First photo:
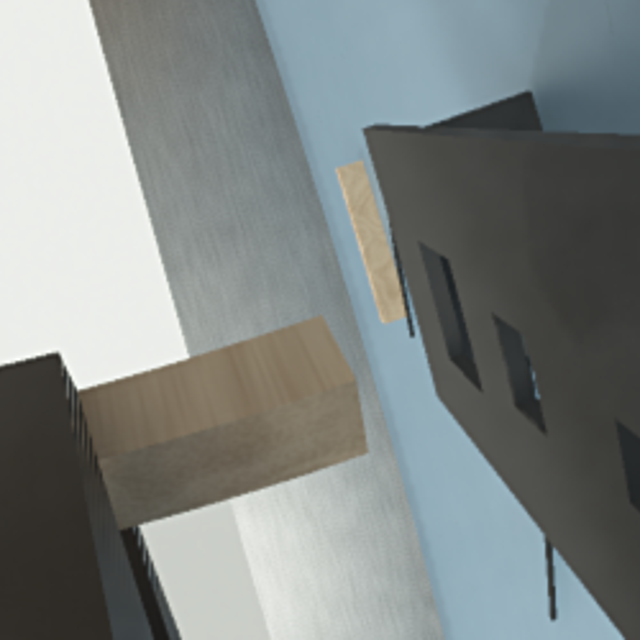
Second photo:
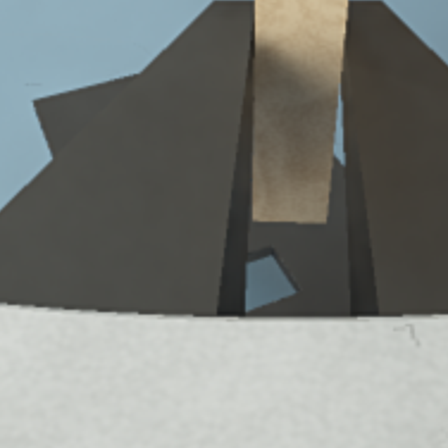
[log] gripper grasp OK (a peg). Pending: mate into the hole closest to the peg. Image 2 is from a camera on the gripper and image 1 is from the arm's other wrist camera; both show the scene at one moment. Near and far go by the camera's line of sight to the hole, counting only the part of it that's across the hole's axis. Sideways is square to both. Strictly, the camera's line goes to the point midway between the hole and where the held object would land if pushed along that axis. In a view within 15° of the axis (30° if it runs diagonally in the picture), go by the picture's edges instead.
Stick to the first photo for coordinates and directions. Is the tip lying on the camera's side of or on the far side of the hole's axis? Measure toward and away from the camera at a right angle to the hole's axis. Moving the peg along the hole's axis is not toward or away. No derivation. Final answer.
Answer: camera's side
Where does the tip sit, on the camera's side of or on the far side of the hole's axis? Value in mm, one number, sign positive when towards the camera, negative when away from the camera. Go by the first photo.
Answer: 4.0
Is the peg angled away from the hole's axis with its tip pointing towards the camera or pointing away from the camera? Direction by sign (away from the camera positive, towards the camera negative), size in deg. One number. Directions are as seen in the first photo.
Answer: 5
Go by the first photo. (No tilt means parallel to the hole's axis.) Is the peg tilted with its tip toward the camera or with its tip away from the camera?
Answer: It's tilted 5° with its tip away from the camera.
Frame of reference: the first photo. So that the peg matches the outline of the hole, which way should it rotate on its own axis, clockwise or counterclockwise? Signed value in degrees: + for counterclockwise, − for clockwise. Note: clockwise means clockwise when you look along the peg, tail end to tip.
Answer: 27
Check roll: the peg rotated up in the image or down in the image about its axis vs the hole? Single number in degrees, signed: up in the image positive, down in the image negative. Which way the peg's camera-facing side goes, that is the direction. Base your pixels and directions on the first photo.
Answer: -27
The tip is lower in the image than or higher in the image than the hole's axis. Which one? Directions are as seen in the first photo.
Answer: higher
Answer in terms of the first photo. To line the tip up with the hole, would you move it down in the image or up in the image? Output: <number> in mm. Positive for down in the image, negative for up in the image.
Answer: 6.2
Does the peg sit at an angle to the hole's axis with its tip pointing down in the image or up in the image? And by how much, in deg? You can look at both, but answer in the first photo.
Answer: 2° up
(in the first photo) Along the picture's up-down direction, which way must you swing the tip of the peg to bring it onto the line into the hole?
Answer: Downward
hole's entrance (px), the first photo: (519, 373)
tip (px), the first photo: (345, 383)
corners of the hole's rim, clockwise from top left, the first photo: (492, 314), (524, 337), (546, 436), (514, 404)
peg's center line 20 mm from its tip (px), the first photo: (193, 433)
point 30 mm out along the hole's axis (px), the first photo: (302, 446)
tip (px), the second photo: (289, 194)
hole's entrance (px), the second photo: (254, 278)
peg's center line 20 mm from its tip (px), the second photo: (293, 119)
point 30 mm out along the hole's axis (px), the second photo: (249, 171)
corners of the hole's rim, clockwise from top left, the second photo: (210, 266), (271, 245), (301, 290), (237, 313)
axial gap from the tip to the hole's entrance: 22.5 mm
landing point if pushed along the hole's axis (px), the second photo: (290, 272)
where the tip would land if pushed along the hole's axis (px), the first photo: (511, 326)
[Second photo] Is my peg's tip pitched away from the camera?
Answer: Yes.
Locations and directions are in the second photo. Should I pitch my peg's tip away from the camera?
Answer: No.
